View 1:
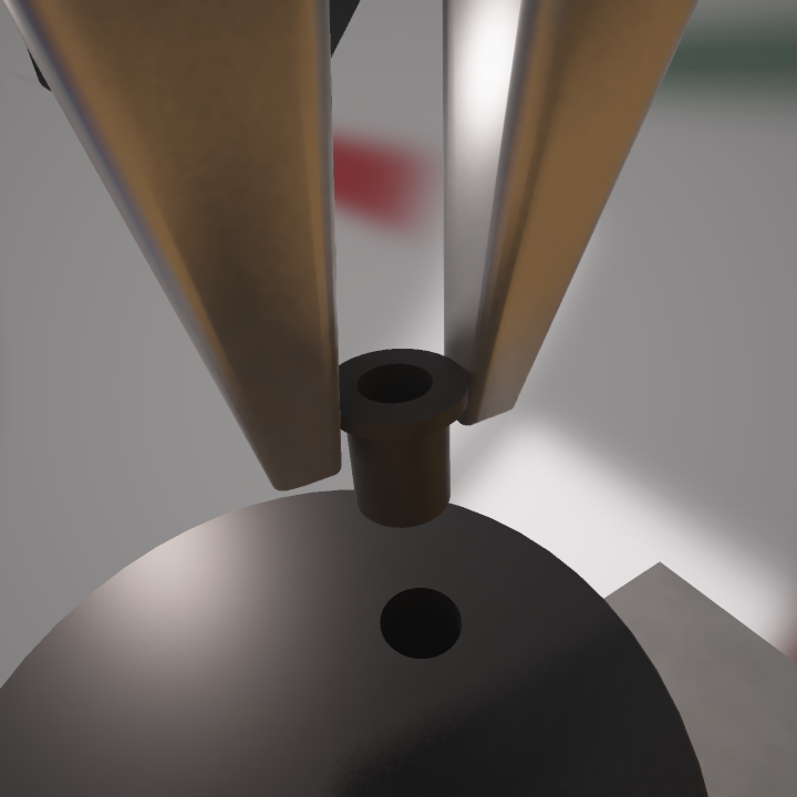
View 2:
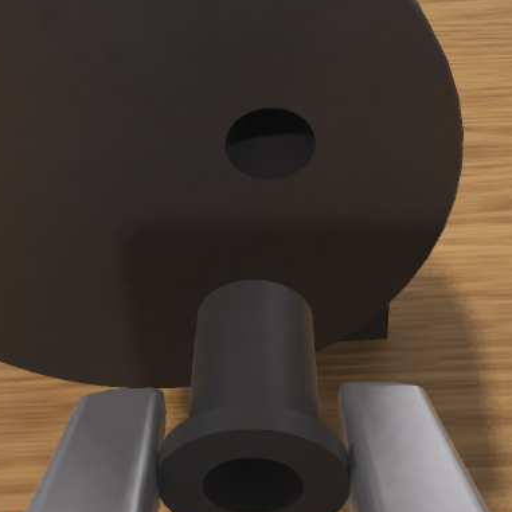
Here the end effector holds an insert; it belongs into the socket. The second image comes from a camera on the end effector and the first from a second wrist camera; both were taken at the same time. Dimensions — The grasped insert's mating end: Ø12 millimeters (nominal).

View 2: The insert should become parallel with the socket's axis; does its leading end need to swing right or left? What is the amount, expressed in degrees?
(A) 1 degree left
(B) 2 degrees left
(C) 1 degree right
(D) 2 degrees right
B

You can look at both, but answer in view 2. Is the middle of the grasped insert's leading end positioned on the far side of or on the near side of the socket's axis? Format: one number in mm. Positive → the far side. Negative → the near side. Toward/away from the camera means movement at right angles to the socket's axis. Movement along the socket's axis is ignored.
0.8

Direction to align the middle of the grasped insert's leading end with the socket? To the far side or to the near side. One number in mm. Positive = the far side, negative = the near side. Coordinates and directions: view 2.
-0.8
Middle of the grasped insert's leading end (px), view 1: (402, 492)
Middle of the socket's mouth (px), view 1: (420, 621)
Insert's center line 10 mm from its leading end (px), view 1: (398, 428)
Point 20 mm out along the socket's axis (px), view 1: (419, 526)
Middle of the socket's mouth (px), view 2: (270, 145)
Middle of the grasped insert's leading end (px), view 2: (254, 320)
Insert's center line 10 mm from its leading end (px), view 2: (253, 413)
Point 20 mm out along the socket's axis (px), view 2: (278, 255)
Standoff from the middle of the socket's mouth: 27.9 mm
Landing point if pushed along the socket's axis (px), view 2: (250, 150)
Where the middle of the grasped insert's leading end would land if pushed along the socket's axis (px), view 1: (407, 633)
